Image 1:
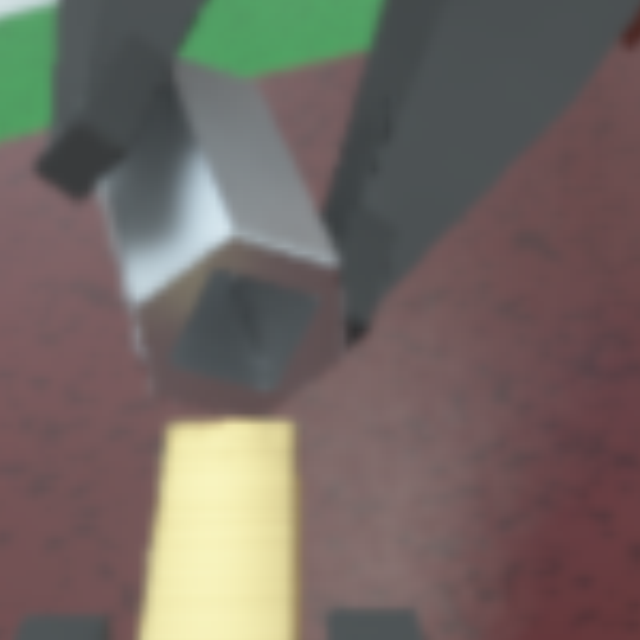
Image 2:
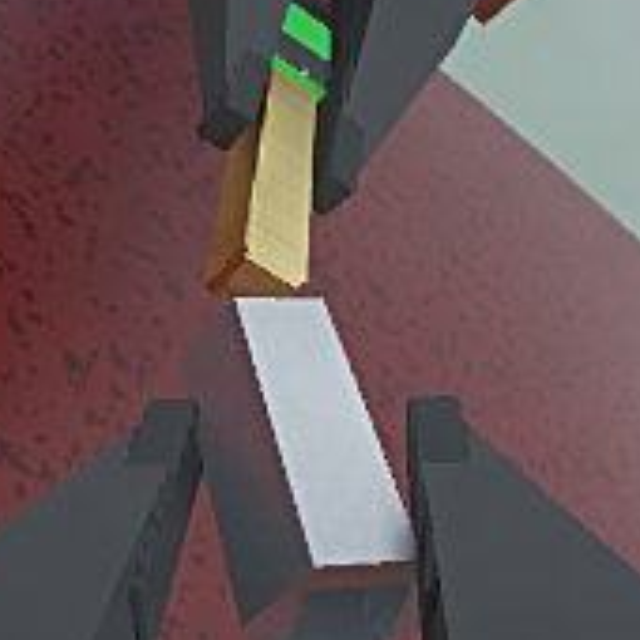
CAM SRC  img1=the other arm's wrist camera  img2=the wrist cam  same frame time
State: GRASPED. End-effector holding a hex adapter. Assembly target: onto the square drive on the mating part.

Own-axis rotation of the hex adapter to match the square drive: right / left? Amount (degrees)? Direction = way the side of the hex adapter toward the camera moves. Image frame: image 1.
25 deg left
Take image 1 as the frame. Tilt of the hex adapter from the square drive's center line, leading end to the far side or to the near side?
Far side
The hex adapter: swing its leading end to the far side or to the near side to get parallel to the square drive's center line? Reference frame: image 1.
Near side
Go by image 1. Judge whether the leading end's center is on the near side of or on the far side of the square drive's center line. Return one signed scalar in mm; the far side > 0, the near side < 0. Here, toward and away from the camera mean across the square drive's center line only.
-4.2
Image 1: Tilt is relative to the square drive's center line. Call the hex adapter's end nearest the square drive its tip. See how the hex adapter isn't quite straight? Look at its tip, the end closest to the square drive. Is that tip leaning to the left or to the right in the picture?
Right
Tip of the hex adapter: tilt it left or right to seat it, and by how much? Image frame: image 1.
Left by 13°
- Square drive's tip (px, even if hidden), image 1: [235, 472]
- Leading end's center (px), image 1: [244, 331]
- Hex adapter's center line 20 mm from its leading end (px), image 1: [202, 214]
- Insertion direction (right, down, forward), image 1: [0.01, 0.59, -0.80]
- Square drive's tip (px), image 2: [255, 289]
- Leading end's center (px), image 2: [264, 356]
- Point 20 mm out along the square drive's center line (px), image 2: [242, 402]
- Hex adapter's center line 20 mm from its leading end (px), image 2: [306, 491]
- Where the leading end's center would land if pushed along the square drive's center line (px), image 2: [272, 267]
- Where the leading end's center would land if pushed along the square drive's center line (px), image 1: [238, 422]
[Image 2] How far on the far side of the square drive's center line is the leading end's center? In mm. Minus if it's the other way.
-3.8
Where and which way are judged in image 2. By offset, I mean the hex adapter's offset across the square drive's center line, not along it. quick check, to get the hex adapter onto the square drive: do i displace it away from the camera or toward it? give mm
away from the camera, 3.8 mm
